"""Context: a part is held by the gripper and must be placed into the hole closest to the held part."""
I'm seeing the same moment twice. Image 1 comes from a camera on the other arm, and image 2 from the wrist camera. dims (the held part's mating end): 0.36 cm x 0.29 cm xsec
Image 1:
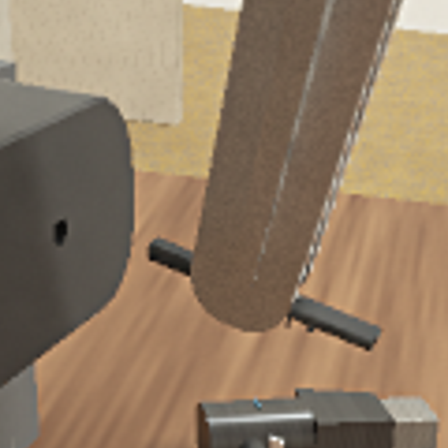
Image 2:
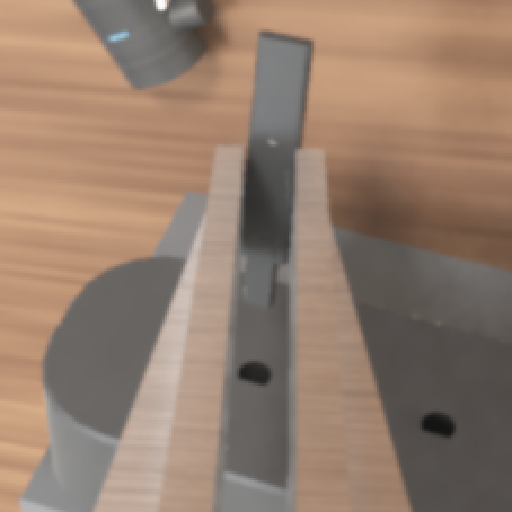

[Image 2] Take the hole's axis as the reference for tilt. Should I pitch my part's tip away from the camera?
Yes.
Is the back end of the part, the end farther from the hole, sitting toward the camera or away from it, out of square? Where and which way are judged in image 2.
Away from it
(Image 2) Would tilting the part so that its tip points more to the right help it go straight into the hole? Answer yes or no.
yes
